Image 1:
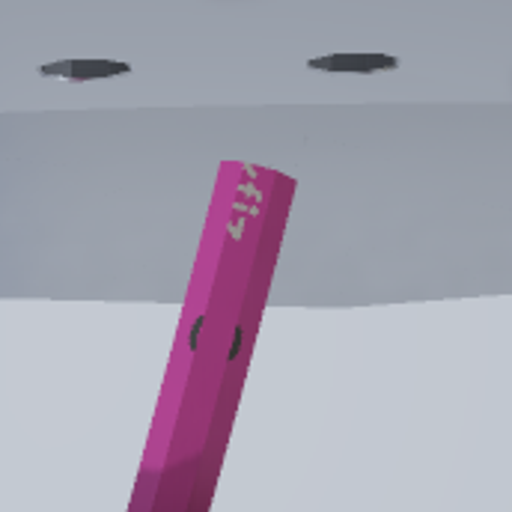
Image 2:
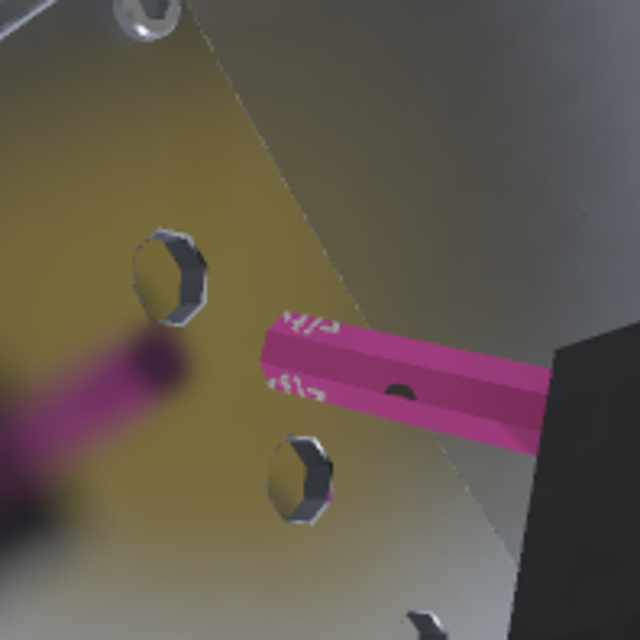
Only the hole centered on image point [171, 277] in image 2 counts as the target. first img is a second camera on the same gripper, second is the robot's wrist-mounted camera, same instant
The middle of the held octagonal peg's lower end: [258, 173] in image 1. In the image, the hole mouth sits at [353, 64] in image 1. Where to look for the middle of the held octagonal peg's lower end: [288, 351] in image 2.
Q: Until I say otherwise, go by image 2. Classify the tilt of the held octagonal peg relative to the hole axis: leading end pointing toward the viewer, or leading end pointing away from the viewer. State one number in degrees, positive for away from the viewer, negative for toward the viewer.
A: -7.3
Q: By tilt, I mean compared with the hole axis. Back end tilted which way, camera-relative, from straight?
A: Away from the camera.
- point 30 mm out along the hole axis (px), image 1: [363, 390]
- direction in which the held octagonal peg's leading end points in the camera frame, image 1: [0.26, -0.96, 0.02]
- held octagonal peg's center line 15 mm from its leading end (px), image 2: [419, 383]
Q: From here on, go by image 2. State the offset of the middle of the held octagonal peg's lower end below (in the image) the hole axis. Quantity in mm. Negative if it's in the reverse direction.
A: +8
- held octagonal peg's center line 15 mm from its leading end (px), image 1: [217, 331]
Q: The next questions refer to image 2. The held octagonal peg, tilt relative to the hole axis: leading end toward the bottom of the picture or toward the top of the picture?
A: up
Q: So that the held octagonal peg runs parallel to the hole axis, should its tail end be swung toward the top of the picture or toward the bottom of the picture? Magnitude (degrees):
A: 14.1° up
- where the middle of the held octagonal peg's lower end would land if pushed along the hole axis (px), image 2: [220, 356]
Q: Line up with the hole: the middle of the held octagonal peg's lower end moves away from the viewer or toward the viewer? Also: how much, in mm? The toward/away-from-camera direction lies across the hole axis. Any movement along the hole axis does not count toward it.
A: 5 mm toward
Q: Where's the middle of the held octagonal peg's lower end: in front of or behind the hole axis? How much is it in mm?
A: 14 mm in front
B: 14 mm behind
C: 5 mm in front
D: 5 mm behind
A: D
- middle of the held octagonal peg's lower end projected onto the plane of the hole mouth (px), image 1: [254, 65]
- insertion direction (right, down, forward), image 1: [-0.01, -1.00, 0.04]
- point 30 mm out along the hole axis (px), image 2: [394, 248]
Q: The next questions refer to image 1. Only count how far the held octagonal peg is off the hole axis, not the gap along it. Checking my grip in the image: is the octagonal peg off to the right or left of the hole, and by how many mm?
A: Left, 9 mm
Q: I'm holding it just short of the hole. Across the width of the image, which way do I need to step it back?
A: To the right.
